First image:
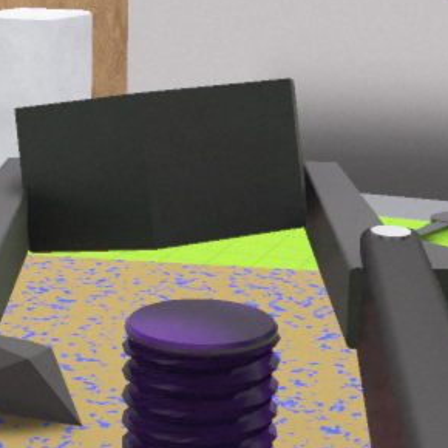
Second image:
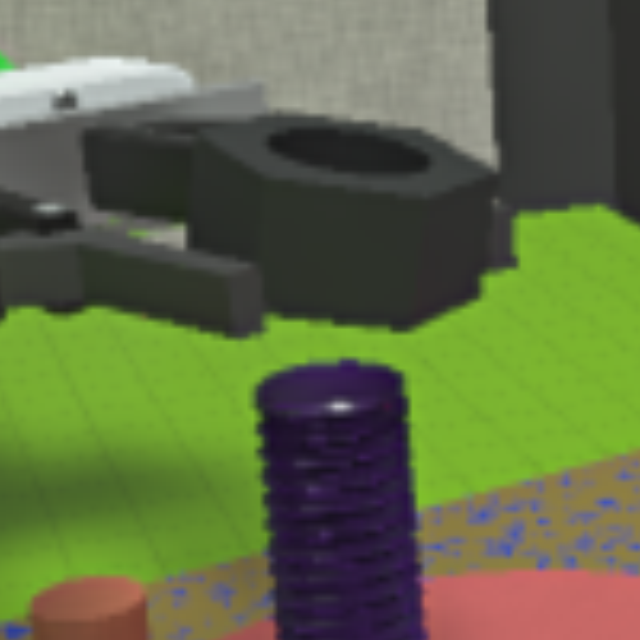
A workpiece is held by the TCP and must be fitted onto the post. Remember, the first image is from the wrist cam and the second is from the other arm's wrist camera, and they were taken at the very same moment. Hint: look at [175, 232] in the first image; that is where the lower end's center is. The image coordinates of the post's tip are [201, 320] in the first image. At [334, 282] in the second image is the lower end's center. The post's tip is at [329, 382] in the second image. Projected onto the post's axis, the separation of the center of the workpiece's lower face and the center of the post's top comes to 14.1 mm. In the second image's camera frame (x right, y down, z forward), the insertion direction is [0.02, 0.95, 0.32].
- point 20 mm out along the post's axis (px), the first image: [204, 189]
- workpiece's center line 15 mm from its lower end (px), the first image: [164, 130]
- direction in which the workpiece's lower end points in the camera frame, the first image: [0.11, 0.99, 0.01]
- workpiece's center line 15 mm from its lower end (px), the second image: [345, 186]
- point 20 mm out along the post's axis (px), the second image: [318, 253]
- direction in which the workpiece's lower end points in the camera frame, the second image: [-0.17, 0.93, 0.34]
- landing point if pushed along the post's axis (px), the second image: [341, 371]
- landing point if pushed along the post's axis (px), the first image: [174, 325]
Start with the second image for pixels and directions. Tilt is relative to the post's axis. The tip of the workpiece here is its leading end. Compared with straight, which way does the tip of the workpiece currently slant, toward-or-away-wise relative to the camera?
Away from the camera
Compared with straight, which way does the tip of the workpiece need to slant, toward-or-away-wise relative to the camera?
Toward the camera
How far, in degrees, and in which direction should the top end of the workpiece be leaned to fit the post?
11° to the left
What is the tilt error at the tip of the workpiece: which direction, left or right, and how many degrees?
Left, 11°
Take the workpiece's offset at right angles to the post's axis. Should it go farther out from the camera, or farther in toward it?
Farther in toward the camera, 5 mm.
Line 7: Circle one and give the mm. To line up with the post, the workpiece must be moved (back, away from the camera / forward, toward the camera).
Forward, toward the camera, 5 mm
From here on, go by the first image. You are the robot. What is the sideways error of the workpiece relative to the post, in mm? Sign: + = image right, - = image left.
-4 mm
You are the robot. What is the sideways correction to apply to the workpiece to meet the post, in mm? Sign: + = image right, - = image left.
+4 mm
